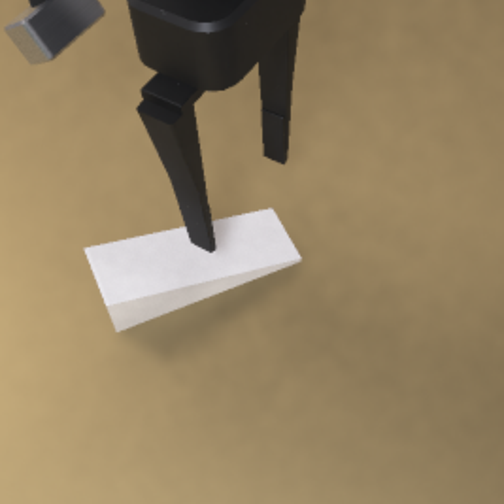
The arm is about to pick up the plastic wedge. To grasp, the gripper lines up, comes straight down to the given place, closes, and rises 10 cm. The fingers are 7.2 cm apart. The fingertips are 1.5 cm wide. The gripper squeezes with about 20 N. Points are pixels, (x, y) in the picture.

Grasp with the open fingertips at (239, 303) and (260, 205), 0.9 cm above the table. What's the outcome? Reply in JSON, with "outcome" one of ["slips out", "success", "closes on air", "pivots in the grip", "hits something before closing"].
{"outcome": "slips out"}
